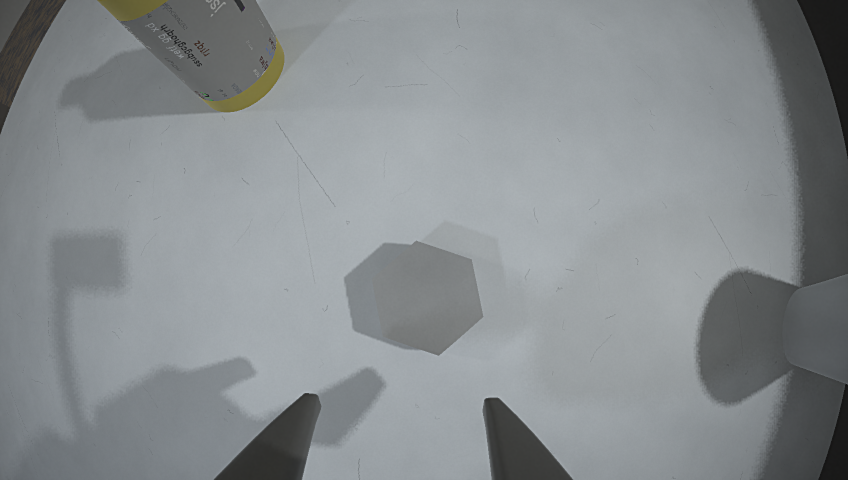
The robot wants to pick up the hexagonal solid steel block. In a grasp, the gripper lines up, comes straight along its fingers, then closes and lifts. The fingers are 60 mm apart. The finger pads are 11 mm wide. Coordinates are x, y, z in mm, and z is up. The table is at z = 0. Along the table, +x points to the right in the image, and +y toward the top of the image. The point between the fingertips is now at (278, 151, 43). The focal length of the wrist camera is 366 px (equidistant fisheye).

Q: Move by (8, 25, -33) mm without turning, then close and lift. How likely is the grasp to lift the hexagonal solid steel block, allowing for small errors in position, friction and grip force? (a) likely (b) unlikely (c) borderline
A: c

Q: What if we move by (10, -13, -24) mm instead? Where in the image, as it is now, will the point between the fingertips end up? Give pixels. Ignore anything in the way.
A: (427, 418)

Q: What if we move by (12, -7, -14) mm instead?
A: (433, 411)

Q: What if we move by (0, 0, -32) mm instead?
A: (405, 384)

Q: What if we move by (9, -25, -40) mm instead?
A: (426, 430)

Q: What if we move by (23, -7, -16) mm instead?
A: (458, 409)

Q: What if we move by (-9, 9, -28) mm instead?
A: (383, 366)

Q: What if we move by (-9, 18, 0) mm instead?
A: (376, 358)
